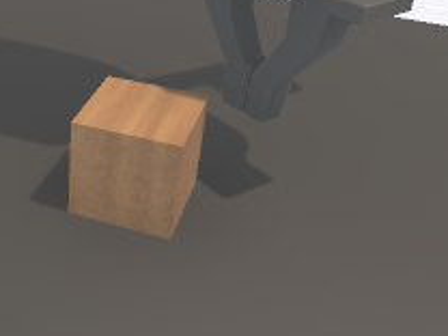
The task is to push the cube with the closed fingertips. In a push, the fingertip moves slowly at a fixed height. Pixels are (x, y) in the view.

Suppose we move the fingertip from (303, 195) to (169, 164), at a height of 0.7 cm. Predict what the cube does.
It slides, and turns counterclockwise by about 40° (seen from above).
